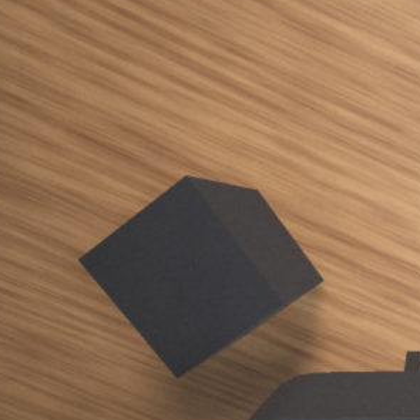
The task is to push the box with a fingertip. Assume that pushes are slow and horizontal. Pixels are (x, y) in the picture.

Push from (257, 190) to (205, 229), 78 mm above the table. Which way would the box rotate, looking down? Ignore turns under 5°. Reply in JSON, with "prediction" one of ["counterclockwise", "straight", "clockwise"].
{"prediction": "counterclockwise"}

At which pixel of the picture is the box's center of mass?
(222, 272)

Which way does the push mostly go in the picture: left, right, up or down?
left
